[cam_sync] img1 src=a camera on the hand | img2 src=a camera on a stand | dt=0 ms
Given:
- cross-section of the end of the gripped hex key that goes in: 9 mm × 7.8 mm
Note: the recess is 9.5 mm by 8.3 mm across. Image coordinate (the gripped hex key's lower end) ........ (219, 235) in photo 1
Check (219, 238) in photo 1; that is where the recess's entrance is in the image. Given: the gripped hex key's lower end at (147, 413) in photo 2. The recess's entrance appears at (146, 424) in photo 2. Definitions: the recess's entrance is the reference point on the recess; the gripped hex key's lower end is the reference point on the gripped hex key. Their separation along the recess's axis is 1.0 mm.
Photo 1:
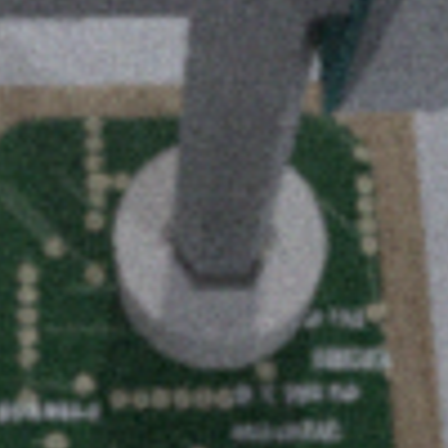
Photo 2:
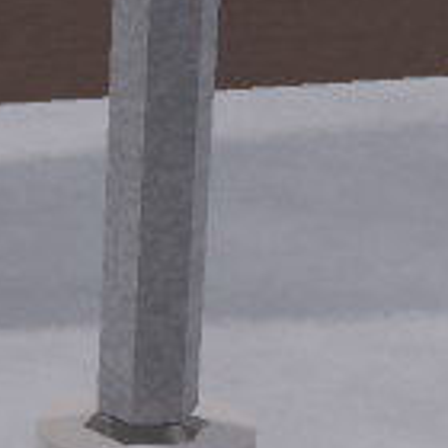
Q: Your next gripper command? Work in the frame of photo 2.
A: It's lined up and straight, so push it straight in.
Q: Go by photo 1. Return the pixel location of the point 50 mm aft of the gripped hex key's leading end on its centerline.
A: (253, 38)
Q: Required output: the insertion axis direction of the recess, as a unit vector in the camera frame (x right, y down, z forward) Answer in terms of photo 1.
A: [0.07, 0.41, 0.91]
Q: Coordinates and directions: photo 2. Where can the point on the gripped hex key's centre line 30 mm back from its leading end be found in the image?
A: (162, 77)
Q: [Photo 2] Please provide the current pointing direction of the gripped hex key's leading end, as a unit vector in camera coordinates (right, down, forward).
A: [-0.05, 0.89, 0.46]
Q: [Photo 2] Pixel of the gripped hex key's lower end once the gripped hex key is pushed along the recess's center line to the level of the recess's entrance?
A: (146, 424)
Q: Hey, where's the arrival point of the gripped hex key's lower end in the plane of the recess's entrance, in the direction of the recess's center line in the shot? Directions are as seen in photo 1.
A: (218, 238)
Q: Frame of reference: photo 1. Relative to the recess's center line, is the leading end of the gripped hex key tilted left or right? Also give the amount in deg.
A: 0°
